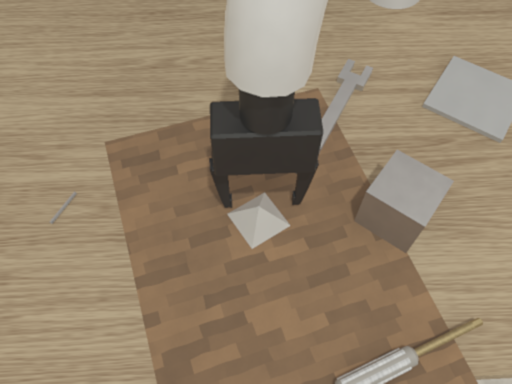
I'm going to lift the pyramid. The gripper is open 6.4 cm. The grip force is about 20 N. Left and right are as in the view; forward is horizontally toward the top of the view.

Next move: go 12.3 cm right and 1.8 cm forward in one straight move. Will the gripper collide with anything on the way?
Yes
